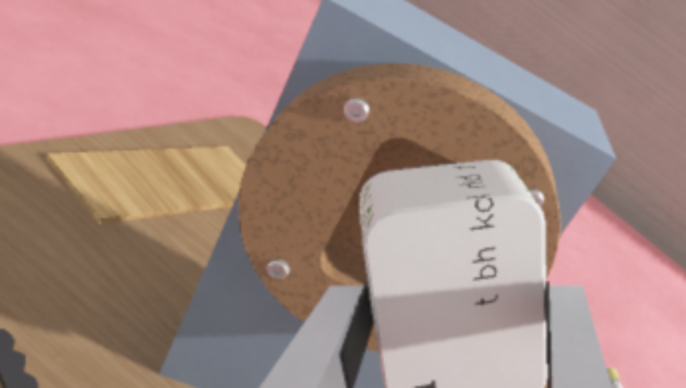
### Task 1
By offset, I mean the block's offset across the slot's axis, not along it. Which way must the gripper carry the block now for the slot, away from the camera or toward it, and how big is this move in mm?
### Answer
Away from the camera, 15.6 mm.
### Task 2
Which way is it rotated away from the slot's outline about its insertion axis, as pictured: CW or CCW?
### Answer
CCW
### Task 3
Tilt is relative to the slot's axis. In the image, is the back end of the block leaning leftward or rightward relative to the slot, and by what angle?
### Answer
Rightward, 10°
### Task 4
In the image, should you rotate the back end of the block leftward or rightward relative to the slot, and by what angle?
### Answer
Leftward, 10°
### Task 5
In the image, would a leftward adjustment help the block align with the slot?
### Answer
Yes
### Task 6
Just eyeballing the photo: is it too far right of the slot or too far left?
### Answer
It's too far right.
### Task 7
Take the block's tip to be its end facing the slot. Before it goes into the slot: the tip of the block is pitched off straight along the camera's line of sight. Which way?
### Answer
Away from the lens
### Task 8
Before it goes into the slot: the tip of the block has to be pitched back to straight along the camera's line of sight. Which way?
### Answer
Toward the lens
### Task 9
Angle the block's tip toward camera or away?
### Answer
toward
